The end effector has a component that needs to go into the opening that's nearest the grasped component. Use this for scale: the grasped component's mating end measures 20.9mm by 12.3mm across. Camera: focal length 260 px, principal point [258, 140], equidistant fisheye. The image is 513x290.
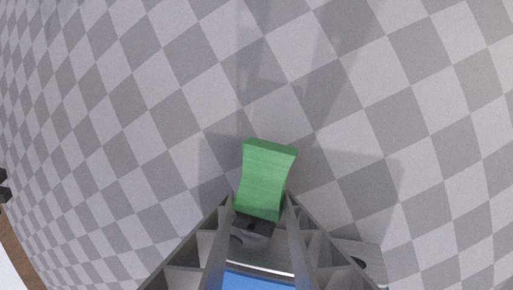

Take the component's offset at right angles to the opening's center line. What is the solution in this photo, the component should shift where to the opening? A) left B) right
A
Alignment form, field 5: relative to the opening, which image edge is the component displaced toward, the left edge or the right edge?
Right edge
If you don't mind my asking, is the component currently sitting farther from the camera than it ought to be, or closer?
farther
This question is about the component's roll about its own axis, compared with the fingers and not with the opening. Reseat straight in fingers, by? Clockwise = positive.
-14°
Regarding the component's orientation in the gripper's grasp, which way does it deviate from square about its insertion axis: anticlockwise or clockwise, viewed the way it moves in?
Clockwise
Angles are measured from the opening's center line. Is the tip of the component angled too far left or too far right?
Too far left
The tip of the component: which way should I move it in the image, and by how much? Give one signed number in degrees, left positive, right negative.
-6°
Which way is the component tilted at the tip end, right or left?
Left
